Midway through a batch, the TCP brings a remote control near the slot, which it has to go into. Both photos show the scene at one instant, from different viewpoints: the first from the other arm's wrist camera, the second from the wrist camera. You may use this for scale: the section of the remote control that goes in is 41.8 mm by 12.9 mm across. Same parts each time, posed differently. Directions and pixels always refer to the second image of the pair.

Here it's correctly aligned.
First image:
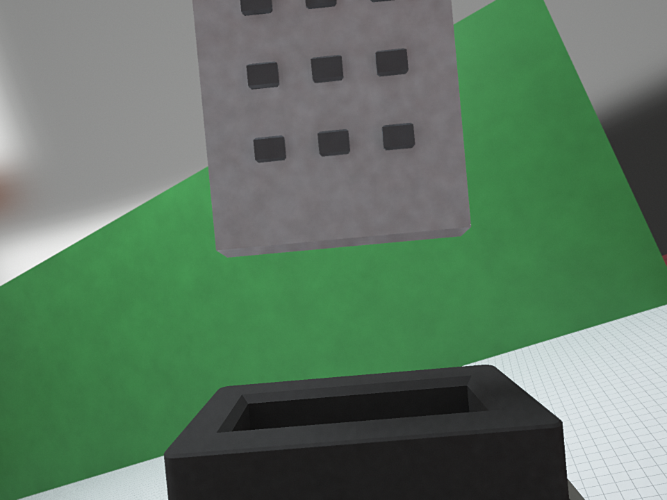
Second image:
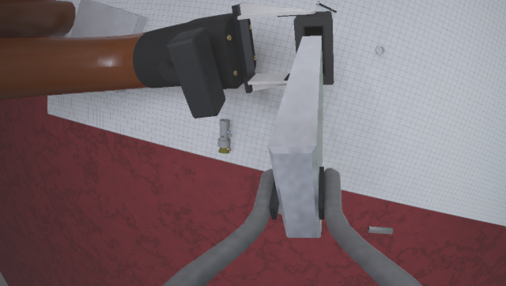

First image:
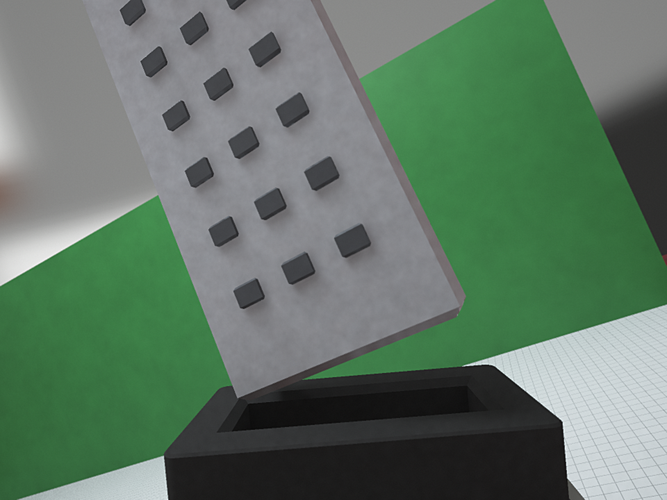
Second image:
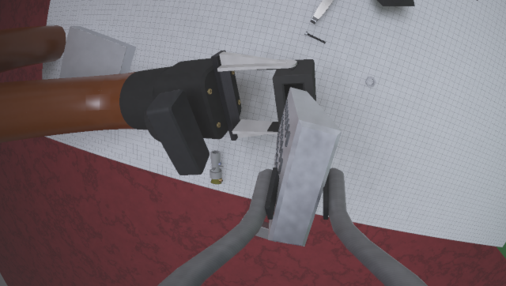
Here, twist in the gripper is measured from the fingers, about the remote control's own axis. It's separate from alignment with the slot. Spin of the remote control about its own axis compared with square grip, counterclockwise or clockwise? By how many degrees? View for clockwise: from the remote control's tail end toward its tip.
18° clockwise

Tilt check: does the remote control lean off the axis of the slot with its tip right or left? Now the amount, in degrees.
4° left

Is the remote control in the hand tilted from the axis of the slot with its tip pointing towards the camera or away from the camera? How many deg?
21° away

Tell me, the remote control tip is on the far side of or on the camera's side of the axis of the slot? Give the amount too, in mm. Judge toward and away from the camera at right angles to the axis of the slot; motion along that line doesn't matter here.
0.7 mm to the far side

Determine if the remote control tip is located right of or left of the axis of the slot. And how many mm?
2.2 mm left
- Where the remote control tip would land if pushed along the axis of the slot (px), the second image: (292, 109)
